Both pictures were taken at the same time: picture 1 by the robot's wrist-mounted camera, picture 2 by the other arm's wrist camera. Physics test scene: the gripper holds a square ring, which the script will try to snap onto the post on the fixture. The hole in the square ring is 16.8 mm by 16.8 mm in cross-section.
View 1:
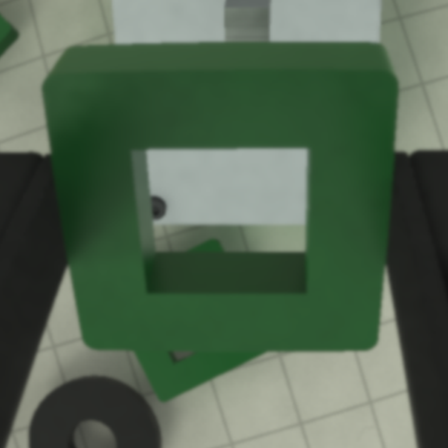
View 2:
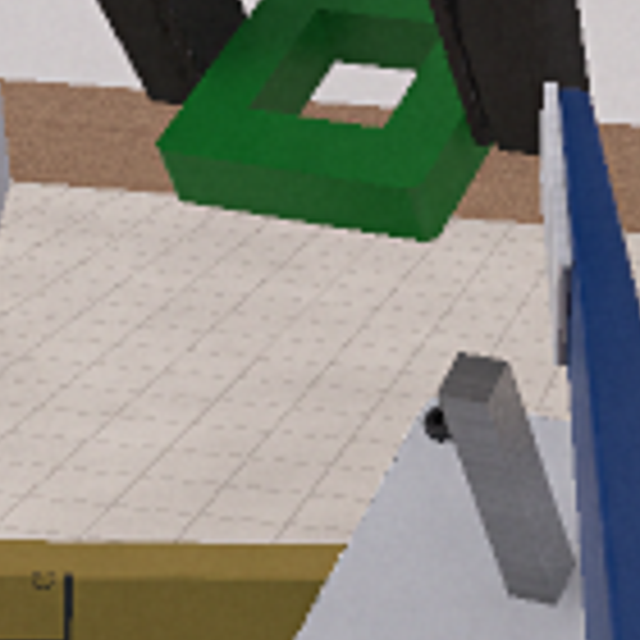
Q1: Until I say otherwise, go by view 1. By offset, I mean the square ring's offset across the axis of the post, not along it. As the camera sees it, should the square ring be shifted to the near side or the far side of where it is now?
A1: the near side

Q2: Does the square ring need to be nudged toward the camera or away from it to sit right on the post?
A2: Toward it
